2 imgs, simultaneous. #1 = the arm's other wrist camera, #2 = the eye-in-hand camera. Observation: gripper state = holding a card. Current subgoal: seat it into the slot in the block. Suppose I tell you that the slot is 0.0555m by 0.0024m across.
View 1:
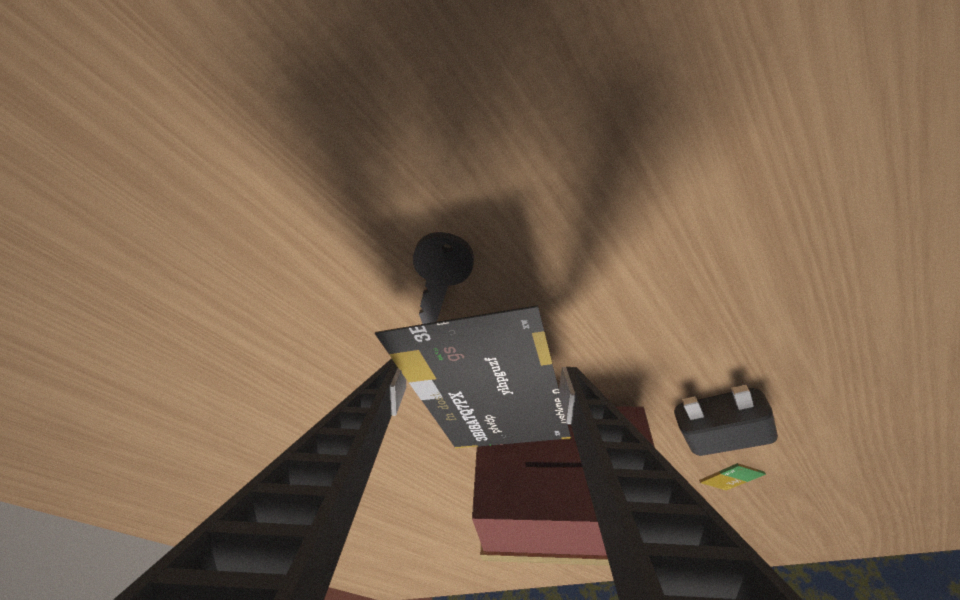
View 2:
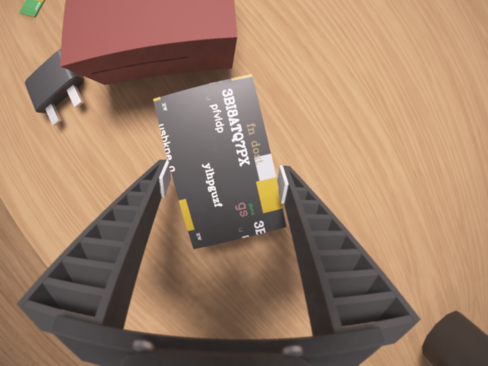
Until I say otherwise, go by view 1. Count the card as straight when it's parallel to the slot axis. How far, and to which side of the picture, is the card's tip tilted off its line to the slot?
9° to the right
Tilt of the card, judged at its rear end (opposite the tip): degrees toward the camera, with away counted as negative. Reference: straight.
2°
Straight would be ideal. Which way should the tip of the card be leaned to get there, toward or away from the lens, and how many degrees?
Toward the lens, 2°
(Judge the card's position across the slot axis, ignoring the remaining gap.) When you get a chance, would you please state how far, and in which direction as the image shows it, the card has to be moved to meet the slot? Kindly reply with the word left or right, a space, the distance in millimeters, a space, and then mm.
right 34 mm
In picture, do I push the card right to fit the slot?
Yes
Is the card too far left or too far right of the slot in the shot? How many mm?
Left, 34 mm
